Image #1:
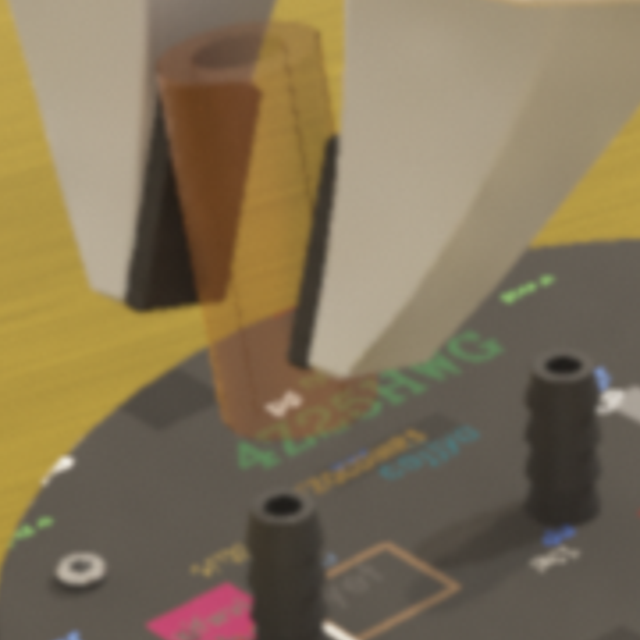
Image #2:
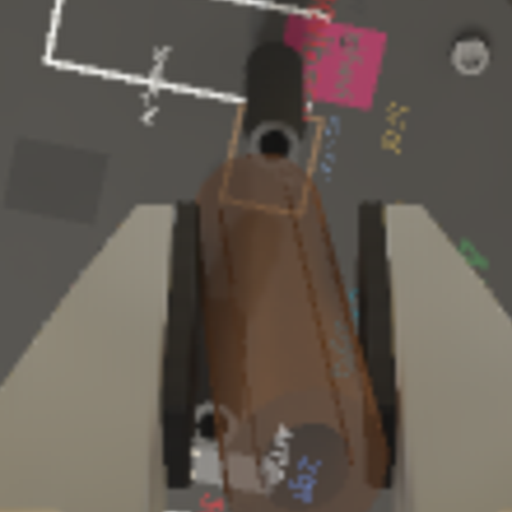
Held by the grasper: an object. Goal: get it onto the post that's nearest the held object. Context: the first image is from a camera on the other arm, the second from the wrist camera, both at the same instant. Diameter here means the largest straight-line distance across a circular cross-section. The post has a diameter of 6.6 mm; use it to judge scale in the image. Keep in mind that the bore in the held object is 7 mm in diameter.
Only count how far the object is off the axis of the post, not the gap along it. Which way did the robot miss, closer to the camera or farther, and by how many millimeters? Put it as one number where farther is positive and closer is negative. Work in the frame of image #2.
+0.9 mm

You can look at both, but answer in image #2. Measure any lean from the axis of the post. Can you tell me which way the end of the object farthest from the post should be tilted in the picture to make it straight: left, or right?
Left

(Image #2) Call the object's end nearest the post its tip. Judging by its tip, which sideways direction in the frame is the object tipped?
Left

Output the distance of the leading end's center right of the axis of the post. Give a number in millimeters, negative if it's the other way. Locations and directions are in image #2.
-1.7

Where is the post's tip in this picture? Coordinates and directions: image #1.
(282, 505)

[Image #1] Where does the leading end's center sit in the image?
(300, 406)

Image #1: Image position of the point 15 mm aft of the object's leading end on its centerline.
(269, 232)

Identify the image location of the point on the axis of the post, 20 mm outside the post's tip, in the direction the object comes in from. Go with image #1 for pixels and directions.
(269, 289)

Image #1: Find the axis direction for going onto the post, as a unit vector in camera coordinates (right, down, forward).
[0.11, 0.83, 0.55]

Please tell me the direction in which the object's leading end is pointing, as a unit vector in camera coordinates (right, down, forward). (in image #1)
[0.21, 0.87, 0.45]

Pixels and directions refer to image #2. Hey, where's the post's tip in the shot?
(274, 145)

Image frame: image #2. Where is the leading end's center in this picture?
(255, 213)

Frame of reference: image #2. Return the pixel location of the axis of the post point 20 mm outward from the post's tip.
(273, 279)

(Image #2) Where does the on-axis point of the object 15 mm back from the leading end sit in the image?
(278, 325)

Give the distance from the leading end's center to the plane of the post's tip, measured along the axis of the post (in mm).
9.6 mm

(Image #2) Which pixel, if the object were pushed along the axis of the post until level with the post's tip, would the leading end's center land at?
(257, 153)

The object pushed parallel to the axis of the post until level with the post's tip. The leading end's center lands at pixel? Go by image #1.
(305, 507)
